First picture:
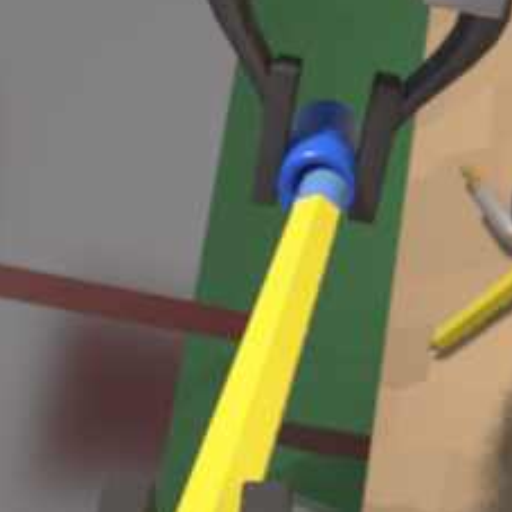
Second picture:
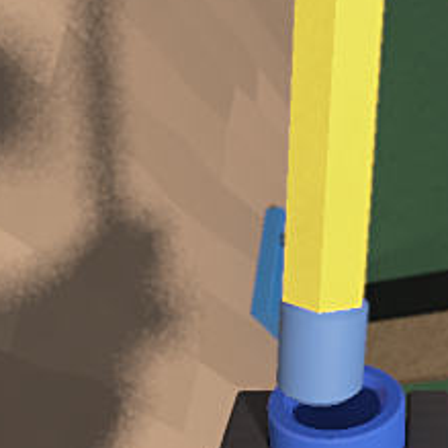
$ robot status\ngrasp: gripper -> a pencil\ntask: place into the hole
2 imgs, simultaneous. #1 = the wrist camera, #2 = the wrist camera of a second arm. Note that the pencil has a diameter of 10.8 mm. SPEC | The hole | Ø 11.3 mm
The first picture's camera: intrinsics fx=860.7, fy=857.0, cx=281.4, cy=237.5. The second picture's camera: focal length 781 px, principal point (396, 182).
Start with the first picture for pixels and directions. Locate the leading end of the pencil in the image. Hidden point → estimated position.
(325, 189)

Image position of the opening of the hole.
(316, 188)

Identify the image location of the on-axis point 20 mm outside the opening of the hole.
(310, 226)

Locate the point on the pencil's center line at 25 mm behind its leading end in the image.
(306, 246)

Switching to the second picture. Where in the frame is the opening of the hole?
(336, 397)

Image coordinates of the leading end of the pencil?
(319, 387)

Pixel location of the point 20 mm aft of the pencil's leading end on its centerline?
(327, 236)

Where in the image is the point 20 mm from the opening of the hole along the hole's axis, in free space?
(329, 254)

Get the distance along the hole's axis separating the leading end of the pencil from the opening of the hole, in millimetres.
2

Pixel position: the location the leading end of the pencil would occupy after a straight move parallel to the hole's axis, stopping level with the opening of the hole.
(320, 403)

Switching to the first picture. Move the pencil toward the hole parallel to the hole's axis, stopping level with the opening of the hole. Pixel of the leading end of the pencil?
(325, 185)

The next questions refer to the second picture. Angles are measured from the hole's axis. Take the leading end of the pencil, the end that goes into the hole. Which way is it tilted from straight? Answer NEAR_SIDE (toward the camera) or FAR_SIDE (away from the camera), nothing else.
NEAR_SIDE

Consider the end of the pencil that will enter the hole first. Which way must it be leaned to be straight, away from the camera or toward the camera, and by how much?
Away from the camera, 5°

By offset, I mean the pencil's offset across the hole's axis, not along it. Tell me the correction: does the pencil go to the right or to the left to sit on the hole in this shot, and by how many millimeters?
To the right, 2 millimeters

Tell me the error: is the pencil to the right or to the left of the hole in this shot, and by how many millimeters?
To the left, 2 millimeters

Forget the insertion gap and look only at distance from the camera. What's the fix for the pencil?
Move it away from the camera.

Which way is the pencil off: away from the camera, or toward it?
toward

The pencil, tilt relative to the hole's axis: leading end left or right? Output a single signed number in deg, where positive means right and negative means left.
-6
